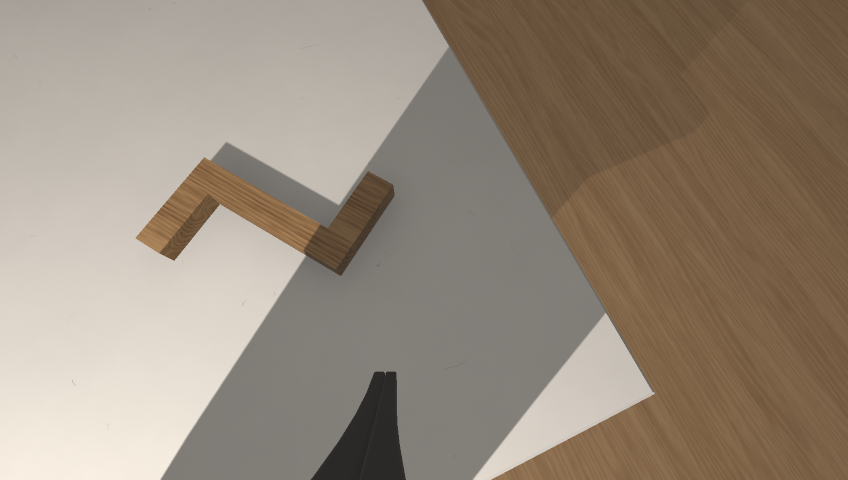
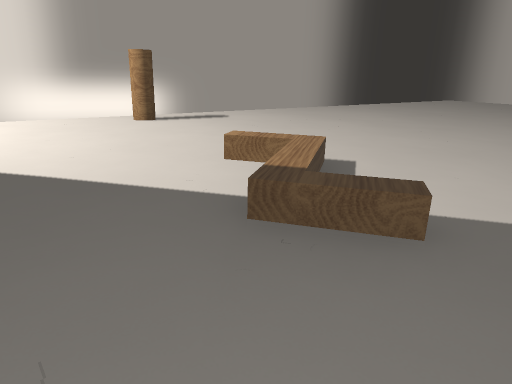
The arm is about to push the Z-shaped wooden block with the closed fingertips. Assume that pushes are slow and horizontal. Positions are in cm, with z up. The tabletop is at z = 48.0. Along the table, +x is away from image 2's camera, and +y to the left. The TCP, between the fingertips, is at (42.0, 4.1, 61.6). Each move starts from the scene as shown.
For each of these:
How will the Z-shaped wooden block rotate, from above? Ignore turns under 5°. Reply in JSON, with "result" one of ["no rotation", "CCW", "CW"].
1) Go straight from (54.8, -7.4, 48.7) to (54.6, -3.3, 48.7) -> {"result": "CCW"}
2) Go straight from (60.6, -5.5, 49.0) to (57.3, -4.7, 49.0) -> {"result": "no rotation"}
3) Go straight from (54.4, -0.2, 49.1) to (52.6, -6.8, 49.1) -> {"result": "CW"}
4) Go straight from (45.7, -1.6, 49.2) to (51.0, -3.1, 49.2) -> {"result": "no rotation"}
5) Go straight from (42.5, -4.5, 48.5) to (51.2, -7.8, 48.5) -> {"result": "CCW"}
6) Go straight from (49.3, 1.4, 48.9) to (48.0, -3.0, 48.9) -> {"result": "CCW"}
